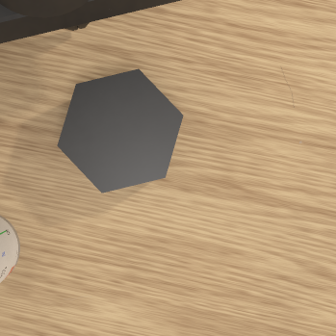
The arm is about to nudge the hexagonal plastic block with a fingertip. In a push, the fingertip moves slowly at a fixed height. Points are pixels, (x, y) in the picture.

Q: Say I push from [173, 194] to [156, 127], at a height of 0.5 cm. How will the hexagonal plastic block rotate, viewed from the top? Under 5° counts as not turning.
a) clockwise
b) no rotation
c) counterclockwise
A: c
